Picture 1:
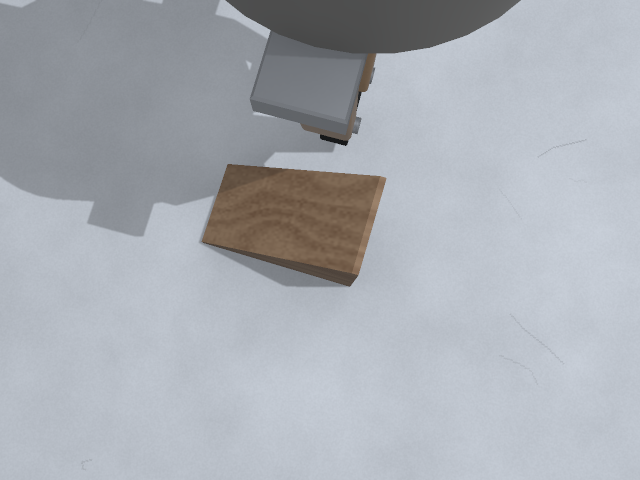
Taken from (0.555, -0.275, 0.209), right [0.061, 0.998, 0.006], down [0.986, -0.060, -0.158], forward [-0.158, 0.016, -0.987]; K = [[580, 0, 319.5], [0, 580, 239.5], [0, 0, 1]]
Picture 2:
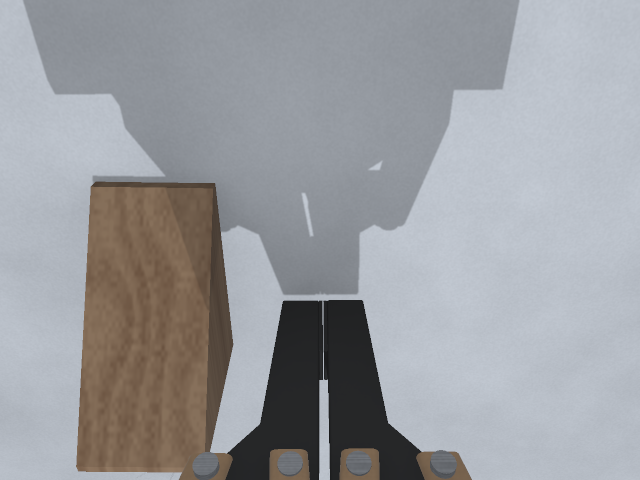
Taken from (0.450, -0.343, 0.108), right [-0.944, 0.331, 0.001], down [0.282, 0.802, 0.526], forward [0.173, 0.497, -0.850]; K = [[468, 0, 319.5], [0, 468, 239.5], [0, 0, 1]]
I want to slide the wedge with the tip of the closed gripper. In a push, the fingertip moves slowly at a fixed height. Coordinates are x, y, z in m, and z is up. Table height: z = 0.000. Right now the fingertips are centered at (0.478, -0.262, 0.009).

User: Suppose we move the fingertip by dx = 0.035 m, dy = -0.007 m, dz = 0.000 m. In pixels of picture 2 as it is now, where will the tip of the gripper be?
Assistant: (199, 327)

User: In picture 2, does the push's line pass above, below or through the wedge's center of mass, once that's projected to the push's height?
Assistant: Below it

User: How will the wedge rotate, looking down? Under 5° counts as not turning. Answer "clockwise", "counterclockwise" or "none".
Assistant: clockwise

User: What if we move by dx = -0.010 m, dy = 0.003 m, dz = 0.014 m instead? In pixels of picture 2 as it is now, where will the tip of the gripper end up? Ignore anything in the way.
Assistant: (363, 351)

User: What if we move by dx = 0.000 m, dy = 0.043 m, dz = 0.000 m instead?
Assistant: (366, 410)
